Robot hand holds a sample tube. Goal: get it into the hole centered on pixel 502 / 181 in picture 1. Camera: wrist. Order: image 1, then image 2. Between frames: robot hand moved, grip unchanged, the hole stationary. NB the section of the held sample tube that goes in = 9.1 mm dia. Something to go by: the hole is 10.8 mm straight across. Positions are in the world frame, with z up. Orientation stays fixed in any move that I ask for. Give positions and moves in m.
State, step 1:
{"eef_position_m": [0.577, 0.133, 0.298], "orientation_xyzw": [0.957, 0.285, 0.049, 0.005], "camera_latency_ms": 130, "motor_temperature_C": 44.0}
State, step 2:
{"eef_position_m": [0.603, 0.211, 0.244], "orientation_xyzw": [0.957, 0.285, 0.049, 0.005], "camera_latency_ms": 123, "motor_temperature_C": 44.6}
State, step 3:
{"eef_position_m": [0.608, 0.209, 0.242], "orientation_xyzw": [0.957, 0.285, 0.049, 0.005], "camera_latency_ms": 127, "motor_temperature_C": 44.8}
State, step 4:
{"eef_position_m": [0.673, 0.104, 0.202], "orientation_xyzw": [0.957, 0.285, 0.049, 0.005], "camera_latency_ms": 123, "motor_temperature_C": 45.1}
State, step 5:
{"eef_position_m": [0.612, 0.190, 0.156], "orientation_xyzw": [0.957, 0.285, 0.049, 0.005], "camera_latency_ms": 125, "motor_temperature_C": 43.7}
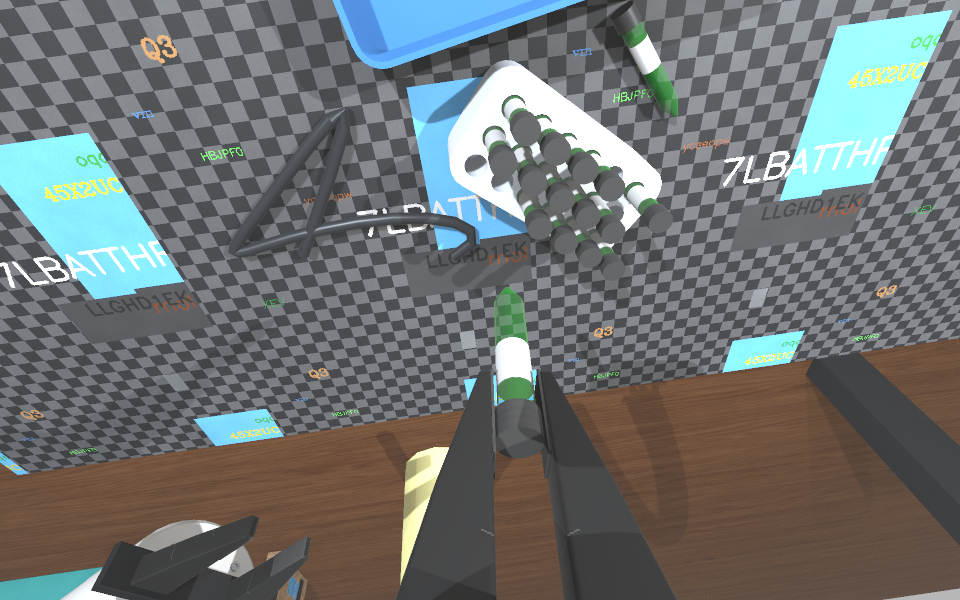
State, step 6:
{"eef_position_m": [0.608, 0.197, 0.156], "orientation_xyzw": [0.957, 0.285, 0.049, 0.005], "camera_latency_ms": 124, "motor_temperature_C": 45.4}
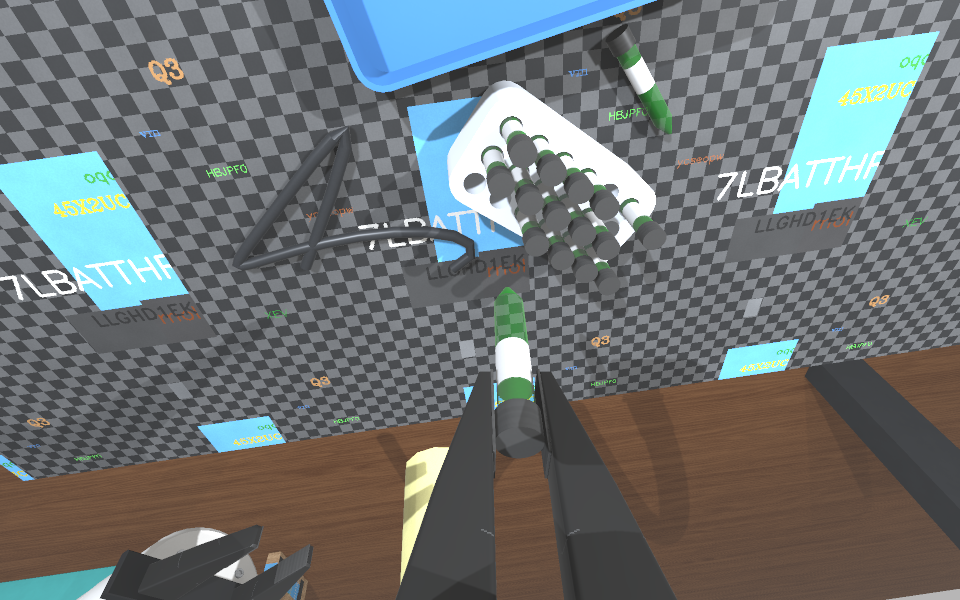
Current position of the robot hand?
[0.608, 0.197, 0.156]
